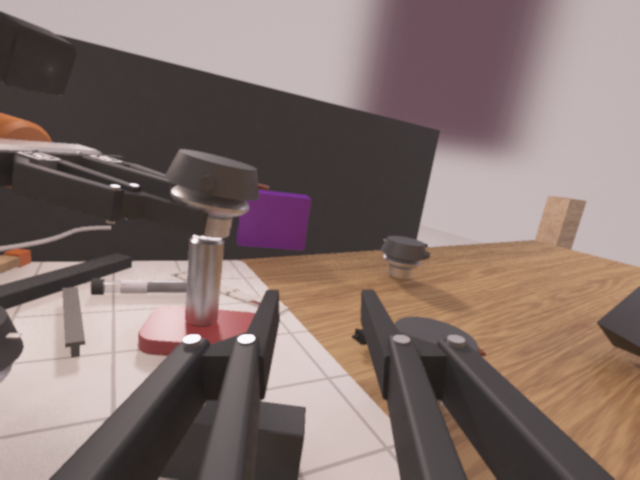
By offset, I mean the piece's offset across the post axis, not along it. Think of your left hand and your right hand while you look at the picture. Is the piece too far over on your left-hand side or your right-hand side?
It's too far over on the left-hand side.

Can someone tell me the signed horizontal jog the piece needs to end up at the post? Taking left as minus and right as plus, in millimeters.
+2 mm

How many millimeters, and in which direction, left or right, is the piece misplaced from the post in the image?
2 mm, left

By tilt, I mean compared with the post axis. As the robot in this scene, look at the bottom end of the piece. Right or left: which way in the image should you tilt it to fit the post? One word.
right

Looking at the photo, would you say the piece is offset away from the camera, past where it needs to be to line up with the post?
No

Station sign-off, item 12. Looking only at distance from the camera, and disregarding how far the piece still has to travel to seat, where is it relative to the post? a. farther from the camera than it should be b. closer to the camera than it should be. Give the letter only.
b

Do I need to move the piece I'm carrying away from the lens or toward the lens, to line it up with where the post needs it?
I need to move it away from the lens.

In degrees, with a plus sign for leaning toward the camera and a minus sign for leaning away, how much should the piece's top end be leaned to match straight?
-3°
